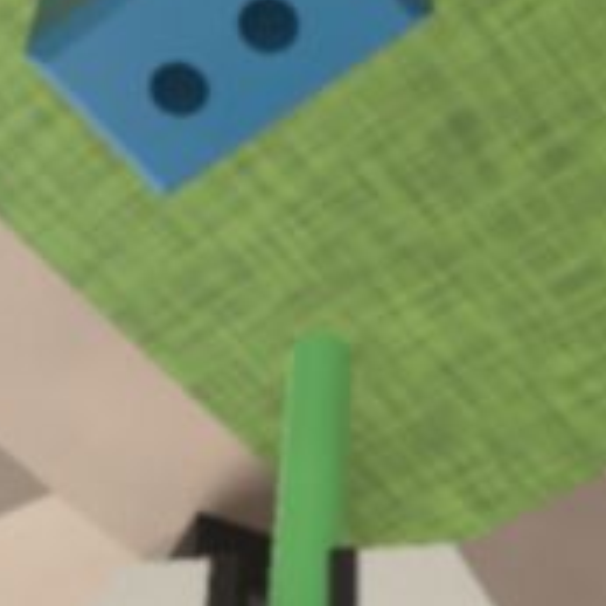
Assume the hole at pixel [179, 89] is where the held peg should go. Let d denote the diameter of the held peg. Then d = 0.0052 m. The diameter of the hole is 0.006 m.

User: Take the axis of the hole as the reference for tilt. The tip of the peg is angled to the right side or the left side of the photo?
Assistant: It is angled to the right side.

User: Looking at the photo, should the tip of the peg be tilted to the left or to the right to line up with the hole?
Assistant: To the left.

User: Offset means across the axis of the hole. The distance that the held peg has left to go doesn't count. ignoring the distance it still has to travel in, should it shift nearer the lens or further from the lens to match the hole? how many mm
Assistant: nearer the lens, 2 mm

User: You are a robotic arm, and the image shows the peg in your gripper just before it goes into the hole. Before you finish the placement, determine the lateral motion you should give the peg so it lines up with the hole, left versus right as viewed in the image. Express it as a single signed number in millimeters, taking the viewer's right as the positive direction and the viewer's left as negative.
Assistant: -14 mm

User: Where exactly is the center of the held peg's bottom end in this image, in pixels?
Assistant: (321, 355)

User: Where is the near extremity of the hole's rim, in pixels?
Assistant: (179, 61)

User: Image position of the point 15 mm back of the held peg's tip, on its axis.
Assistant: (313, 480)

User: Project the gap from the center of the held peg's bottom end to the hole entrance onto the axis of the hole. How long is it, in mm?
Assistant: 37 mm

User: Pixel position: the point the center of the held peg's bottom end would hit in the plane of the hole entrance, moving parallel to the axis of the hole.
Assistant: (322, 117)

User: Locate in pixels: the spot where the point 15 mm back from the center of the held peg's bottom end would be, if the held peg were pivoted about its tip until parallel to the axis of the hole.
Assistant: (321, 480)
